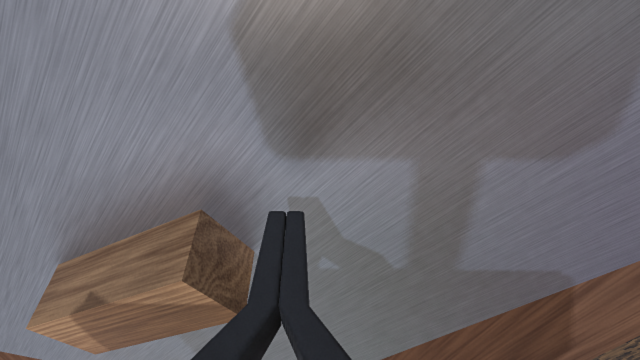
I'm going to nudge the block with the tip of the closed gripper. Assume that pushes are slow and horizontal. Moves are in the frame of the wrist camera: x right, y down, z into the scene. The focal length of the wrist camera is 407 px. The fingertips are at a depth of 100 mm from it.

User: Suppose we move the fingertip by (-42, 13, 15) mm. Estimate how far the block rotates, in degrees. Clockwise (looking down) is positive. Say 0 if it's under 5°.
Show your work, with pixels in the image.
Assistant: The push goes from (287, 225) to (144, 265).
In the image, it goes mostly left.
The center of mass is at (142, 289). Projected to the push's height, it's at (141, 294).
The push's line passes above the center of mass.
Pushing left, above the center of mass, turns it counterclockwise.
Answer: -13
